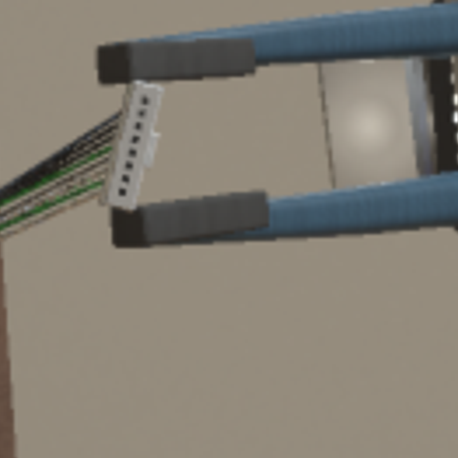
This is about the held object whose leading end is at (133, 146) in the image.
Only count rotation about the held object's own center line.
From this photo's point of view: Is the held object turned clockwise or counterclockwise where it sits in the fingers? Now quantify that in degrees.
Clockwise, 19°
